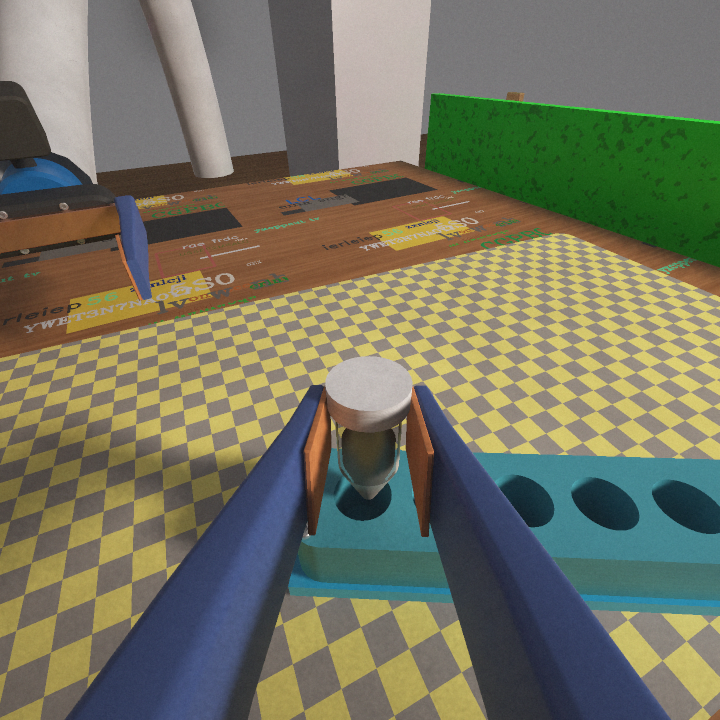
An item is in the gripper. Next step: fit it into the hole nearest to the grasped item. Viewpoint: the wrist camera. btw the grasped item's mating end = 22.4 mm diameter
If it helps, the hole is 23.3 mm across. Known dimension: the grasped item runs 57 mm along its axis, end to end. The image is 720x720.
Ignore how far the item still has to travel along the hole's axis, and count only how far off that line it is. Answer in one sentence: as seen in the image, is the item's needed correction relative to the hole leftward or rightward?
Its needed correction is leftward.
